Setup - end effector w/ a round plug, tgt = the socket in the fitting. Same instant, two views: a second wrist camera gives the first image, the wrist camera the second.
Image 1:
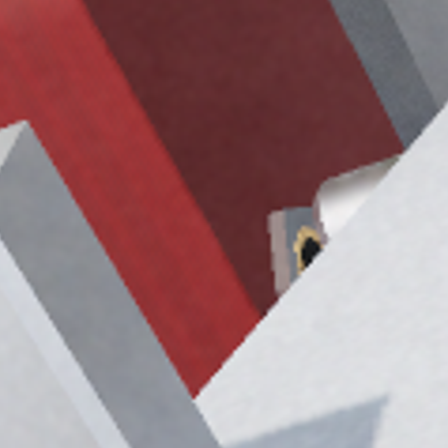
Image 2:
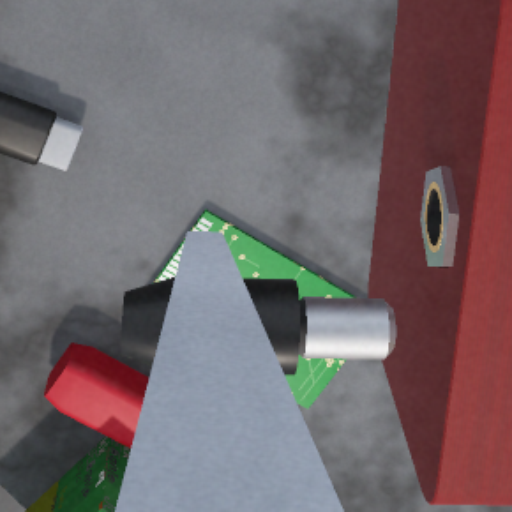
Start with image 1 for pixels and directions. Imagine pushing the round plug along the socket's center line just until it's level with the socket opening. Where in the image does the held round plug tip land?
(246, 257)
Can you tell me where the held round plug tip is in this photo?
(327, 229)
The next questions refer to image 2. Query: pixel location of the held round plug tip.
(391, 329)
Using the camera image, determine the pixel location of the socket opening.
(433, 217)
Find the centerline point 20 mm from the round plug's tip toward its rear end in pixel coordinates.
(251, 325)
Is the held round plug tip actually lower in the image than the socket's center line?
yes
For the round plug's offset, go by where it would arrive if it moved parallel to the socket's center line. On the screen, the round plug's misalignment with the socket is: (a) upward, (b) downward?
(b) downward
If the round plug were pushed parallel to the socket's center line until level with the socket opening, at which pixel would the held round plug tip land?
(446, 330)
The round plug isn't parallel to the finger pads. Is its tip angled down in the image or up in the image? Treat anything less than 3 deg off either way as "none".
none
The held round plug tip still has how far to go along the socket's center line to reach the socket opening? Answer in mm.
7.9 mm
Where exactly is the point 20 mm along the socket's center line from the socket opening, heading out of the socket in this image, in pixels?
(304, 213)
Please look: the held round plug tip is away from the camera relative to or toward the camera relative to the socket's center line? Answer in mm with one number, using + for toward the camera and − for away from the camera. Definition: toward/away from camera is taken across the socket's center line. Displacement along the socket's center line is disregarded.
5.7
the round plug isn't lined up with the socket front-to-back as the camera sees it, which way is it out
forward, toward the camera
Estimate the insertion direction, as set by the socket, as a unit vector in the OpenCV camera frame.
[1.00, 0.05, 0.08]
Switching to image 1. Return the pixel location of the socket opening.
(321, 280)
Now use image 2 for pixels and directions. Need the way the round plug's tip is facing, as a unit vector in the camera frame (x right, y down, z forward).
[1.00, 0.05, 0.08]
